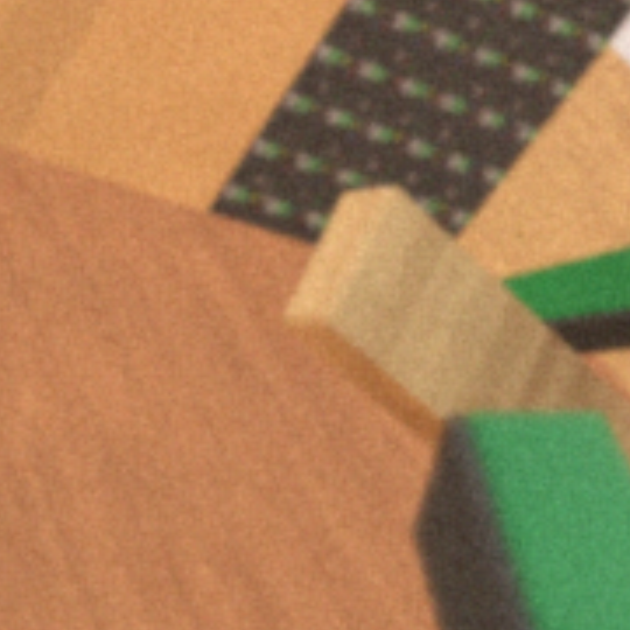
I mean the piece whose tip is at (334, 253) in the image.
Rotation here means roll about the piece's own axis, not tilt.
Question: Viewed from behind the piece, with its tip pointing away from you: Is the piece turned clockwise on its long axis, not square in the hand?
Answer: no
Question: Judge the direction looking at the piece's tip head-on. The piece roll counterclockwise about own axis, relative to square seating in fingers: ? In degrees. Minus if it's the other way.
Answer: -5.1
